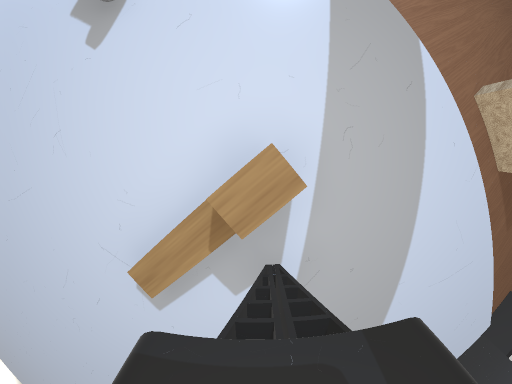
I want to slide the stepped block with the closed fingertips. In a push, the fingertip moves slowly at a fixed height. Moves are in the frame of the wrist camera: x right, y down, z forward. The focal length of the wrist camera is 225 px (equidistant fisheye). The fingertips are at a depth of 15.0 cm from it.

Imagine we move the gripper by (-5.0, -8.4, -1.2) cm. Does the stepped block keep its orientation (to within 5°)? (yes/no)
no

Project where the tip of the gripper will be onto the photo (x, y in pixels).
(195, 146)

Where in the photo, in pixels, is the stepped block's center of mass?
(217, 219)

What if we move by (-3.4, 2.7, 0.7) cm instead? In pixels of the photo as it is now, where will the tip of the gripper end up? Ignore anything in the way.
(226, 299)

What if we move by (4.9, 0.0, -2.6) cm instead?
(353, 280)

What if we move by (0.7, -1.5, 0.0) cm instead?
(283, 250)

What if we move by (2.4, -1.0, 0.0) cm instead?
(307, 257)
